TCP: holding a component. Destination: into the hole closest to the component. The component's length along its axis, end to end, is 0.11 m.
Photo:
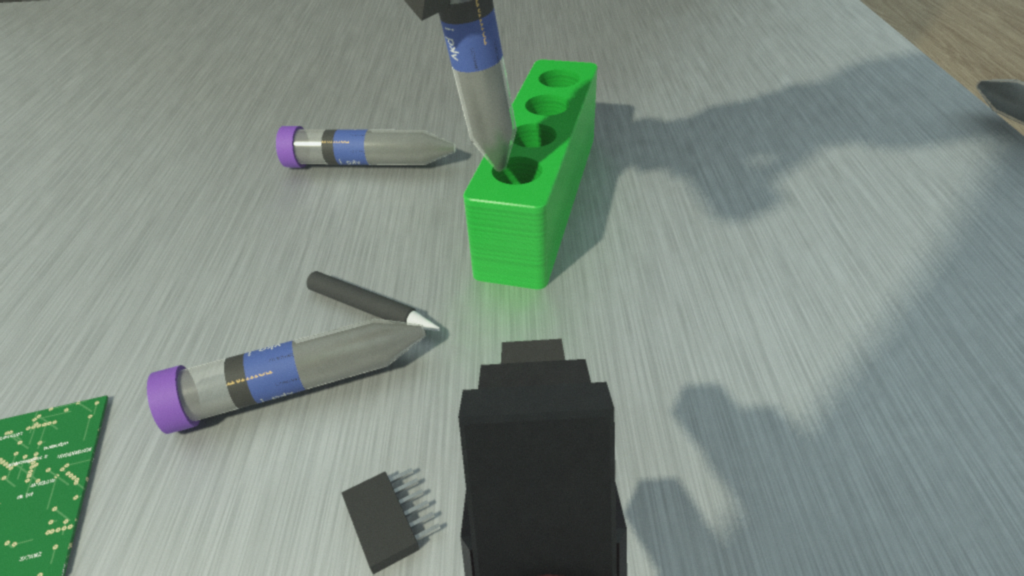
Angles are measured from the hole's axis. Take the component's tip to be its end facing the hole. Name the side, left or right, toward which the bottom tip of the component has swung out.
right
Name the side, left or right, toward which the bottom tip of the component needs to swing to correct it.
left
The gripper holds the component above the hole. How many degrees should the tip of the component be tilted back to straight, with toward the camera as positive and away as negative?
+2°
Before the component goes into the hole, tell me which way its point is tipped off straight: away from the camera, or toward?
Away
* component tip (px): (500, 167)
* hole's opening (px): (517, 170)
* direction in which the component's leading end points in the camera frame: [0.17, 0.69, 0.71]
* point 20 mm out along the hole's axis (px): (515, 132)
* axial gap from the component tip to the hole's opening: 2 mm
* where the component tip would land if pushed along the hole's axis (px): (501, 172)
